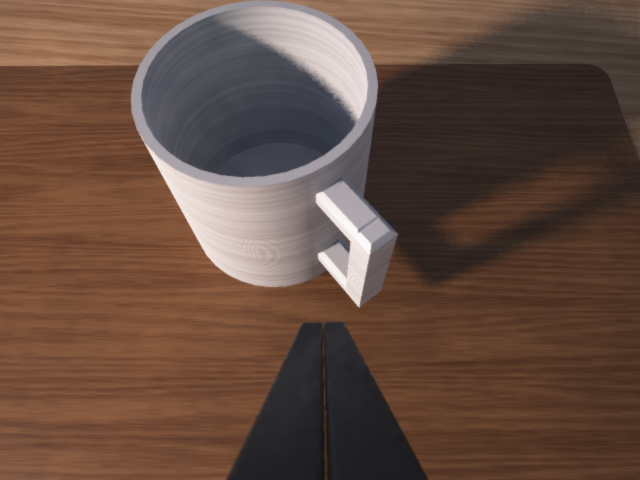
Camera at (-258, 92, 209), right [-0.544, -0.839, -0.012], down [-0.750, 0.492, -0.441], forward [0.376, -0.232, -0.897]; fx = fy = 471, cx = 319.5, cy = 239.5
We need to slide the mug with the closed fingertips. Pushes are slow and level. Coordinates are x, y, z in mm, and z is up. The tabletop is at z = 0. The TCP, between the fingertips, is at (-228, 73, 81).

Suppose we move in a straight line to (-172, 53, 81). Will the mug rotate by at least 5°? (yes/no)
no

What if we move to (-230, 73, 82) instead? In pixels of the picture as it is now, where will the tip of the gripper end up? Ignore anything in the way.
(328, 336)

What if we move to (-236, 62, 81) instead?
(371, 334)

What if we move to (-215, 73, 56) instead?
(302, 317)
